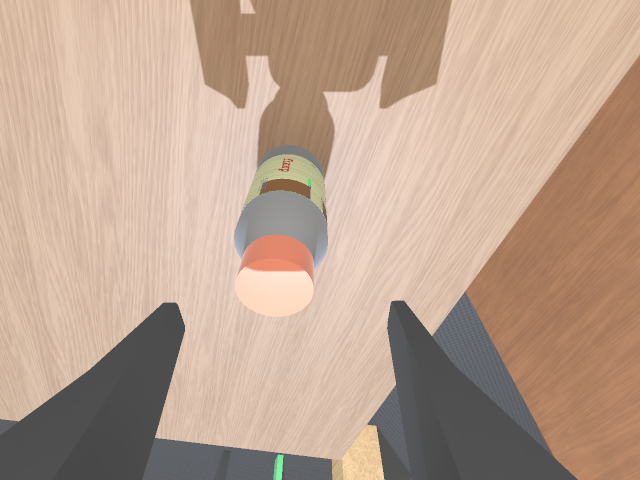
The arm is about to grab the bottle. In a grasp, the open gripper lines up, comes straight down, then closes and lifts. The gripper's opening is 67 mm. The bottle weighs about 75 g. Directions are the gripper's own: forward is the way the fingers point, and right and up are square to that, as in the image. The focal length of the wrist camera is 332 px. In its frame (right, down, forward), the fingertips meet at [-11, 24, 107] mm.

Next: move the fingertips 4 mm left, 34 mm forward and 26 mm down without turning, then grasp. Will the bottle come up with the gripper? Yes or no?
No

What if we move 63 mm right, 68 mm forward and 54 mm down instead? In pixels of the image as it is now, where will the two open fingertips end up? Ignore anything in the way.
[350, 290] and [464, 289]

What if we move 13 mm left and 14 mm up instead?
[128, 283] and [352, 281]

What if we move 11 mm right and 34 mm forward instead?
[235, 252] and [399, 251]

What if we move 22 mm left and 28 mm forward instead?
[147, 261] and [318, 260]

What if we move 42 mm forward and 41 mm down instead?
[228, 309] and [363, 308]

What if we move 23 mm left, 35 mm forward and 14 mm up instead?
[143, 222] and [317, 221]

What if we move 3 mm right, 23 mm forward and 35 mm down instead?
[223, 331] and [376, 330]

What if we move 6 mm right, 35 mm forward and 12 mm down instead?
[228, 272] and [385, 271]
